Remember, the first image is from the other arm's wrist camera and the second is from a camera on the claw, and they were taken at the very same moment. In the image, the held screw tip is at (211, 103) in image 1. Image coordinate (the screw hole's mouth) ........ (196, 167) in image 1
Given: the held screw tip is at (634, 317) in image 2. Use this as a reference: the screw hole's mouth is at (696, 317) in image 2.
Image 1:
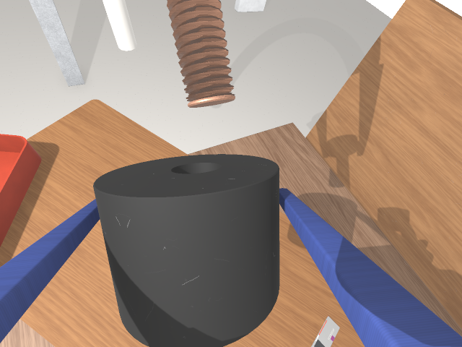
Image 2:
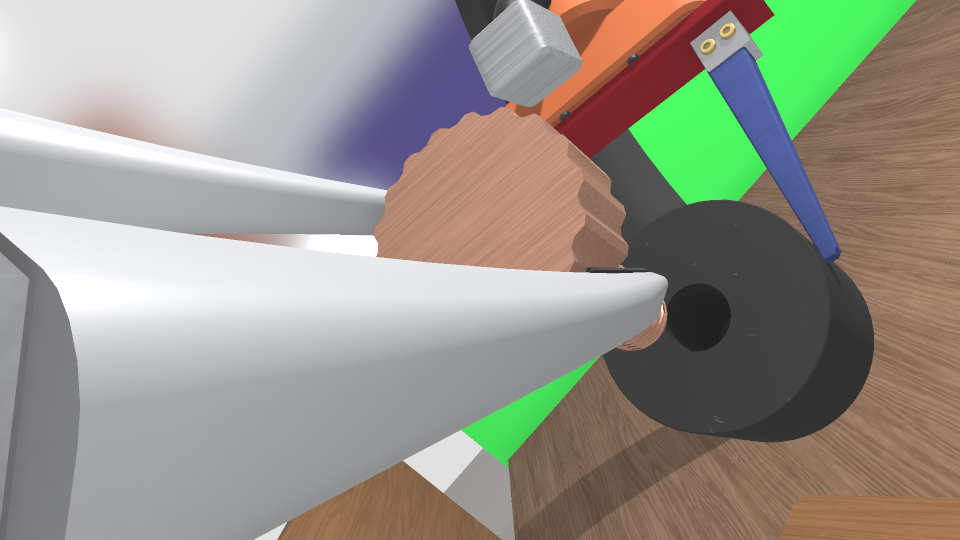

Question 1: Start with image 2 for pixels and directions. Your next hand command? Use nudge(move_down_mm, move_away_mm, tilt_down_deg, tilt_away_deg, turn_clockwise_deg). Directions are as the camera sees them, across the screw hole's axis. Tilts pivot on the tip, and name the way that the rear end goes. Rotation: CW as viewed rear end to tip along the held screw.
nudge(-6.7, -5.1, 4, 5, 0)
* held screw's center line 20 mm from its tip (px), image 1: (202, 49)
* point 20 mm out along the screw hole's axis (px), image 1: (192, 118)
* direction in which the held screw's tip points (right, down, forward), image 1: [0.16, 0.96, 0.22]
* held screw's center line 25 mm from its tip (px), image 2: (597, 296)
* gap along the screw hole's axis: 25.4 mm
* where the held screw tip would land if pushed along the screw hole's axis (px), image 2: (673, 331)
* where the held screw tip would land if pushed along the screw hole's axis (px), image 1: (216, 166)
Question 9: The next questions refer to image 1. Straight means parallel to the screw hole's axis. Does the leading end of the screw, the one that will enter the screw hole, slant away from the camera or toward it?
toward
